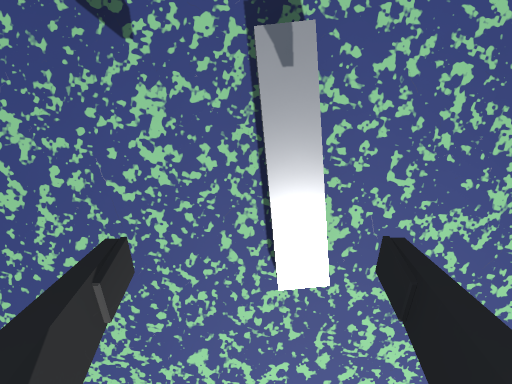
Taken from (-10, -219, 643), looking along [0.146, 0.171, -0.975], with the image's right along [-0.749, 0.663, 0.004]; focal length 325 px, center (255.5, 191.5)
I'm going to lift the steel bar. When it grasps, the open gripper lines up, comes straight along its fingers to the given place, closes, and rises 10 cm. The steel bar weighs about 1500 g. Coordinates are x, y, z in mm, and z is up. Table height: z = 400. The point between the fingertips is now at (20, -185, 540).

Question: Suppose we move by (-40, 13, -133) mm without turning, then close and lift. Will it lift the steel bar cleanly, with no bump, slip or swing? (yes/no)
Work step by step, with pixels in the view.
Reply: Open fingertips: (250, 157) and (365, 157)
Their height above the table: 7 mm
Way in: clear.
The fingers overlap it by 25 mm from their tips.
Width at the pads: 37 mm
Once gripped, the pads press on it head-on.
Weight: about 1500 g
Center of mass: (292, 164)
The pads can hold that.
Answer: yes
